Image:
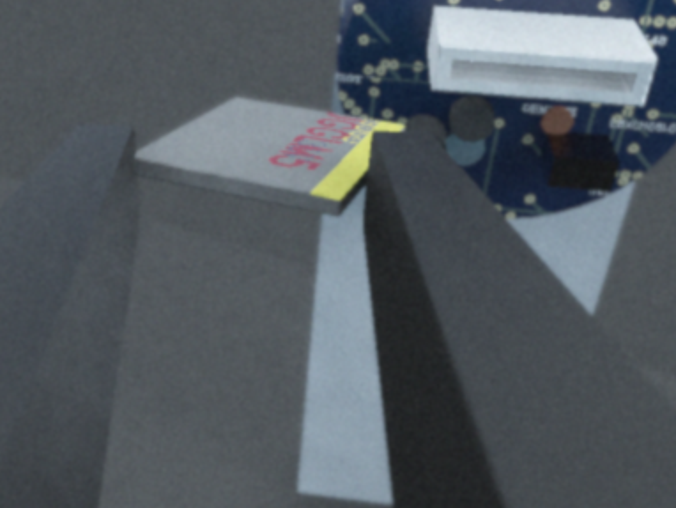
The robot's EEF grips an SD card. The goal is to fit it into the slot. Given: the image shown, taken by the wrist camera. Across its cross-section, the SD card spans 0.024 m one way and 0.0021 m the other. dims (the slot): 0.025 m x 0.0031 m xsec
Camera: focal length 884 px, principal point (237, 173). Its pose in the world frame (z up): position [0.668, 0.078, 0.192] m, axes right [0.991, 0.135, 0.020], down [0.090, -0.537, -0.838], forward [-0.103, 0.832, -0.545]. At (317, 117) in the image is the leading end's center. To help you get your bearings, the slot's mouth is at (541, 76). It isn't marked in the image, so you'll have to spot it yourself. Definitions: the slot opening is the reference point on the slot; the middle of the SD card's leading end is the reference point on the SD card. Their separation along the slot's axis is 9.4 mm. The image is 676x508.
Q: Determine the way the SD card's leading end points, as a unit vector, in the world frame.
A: [0.25, 0.94, -0.24]
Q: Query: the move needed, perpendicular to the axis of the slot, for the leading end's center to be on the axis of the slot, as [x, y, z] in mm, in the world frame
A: [30.5, 0.0, 4.4]
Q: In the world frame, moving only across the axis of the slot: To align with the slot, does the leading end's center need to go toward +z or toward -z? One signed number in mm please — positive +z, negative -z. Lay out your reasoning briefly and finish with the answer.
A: Move to the right ≈ 30.7 mm, along [0.98, 0.00, 0.22]
Move away from the viewer ≈ 2.5 mm, along [0.22, 0.00, -0.98]
z: 30.7 × 0.22 + 2.5 × -0.98 = 4.3 mm
Answer: +4.3
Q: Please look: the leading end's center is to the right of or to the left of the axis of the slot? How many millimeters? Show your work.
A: Leading end at (317, 117), slot at (541, 76)
Gap along the axis ≈ 9.4 mm
Pushed straight in, it lands at (321, 86)
Its miss has a component of 220.6 px to the left
Scale that way ≈ 7.19 px/mm
Offset = 220.6 / 7.19 = 30.7 mm
Answer: Left, 30.7 mm
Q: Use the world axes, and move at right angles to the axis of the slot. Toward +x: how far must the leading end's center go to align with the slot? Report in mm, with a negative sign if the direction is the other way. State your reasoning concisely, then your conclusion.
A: Move to the right ≈ 30.7 mm, along [0.98, 0.00, 0.22]
Move away from the viewer ≈ 2.5 mm, along [0.22, 0.00, -0.98]
x: 30.7 × 0.98 + 2.5 × 0.22 = 30.6 mm
Answer: +30.6
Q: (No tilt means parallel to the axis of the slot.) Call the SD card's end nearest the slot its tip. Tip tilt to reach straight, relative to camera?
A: 17° toward the camera.
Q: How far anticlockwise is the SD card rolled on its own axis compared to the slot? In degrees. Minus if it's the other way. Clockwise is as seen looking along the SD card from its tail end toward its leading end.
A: +1
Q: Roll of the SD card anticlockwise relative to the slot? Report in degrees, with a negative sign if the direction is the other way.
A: +1
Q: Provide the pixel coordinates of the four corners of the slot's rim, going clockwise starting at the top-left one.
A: (452, 59), (637, 73), (631, 93), (449, 79)
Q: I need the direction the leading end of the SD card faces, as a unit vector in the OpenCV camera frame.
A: [0.37, -0.28, 0.89]
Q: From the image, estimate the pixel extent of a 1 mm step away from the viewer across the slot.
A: 6.4
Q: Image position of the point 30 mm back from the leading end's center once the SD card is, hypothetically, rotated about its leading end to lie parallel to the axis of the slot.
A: (300, 251)
